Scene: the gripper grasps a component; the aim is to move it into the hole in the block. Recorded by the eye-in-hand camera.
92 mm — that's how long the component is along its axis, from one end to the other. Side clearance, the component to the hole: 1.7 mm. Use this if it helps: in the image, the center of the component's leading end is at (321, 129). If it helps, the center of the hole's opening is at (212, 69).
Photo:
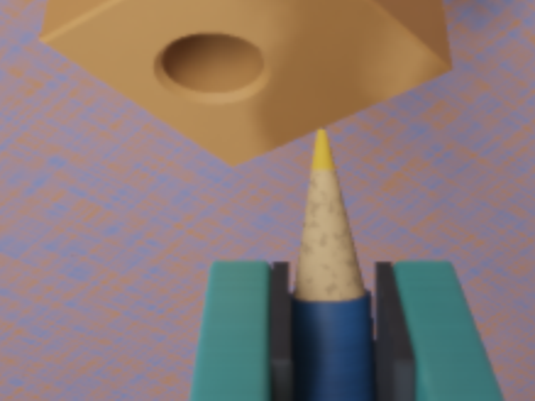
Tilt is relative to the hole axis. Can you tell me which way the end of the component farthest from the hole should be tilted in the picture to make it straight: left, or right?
Left
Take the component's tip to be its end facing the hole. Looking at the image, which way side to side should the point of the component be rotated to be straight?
Right
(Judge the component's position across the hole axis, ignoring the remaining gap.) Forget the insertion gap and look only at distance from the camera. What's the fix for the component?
Move it toward the camera.
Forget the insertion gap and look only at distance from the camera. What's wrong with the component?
Too far from the camera.
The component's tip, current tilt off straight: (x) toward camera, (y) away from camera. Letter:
x
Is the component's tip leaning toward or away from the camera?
It's leaning toward the camera.
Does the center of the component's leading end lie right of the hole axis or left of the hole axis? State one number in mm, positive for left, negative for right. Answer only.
-15.8
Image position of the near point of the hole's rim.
(211, 37)
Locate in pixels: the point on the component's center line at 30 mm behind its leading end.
(332, 360)
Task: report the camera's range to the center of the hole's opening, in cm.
16.0 cm
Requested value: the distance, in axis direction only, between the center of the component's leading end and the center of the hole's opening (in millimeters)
8.1 mm
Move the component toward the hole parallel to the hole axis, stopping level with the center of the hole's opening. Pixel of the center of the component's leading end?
(320, 81)
